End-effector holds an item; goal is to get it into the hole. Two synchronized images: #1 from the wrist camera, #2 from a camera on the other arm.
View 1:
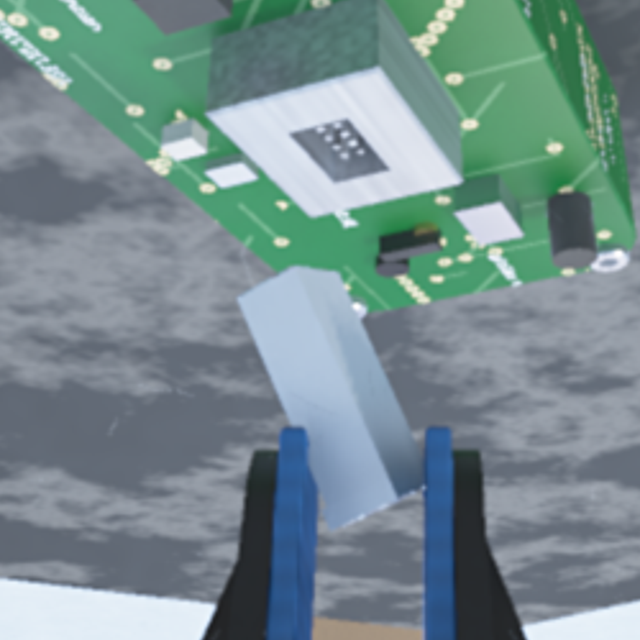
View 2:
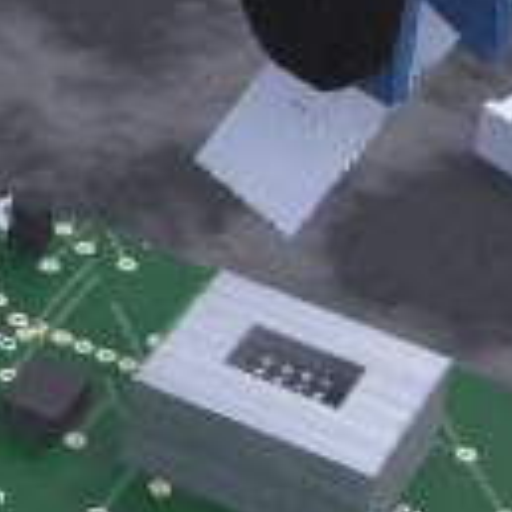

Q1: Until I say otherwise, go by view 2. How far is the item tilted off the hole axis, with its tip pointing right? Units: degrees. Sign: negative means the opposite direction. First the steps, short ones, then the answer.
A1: Tip at [250, 190]
10 mm back along its center line: [314, 107]
If it were straight, that would be at [267, 97]
The difference has a component of 48.3 px right
At about 11.25 px/mm, that's 48.3 / 11.25 = 4.3 mm
Its rear end leans asin(4.3 / 10) = 25° that way, so its tip points left
Answer: -25
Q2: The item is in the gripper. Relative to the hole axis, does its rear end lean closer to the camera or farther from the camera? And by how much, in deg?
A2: farther, 11 degrees
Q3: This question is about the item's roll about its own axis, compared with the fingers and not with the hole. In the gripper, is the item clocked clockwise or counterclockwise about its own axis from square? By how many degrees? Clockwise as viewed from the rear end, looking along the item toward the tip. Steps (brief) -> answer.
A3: Across its tip, its midline runs from [203, 152] to [297, 230]
Square in the fingers, that would run from [212, 149] to [289, 233]
So it's rolled about 20° counterclockwise
Answer: counterclockwise, 20 degrees
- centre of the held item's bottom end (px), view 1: [288, 282]
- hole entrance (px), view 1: [340, 152]
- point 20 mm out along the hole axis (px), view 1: [339, 318]
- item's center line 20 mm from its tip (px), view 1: [373, 472]
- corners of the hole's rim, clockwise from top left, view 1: [287, 133], [347, 117], [391, 170], [334, 183]
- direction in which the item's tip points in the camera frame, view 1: [-0.42, -0.87, 0.26]
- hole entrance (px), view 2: [295, 365]
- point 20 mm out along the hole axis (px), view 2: [329, 187]
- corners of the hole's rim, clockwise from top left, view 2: [253, 323], [367, 368], [338, 409], [222, 362]
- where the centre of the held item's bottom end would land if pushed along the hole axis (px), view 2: [221, 353]
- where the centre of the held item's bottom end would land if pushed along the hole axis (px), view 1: [294, 127]
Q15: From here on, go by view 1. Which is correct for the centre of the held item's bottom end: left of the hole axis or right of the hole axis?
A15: left
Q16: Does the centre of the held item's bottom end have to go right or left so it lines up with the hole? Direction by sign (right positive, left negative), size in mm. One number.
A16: +5.1
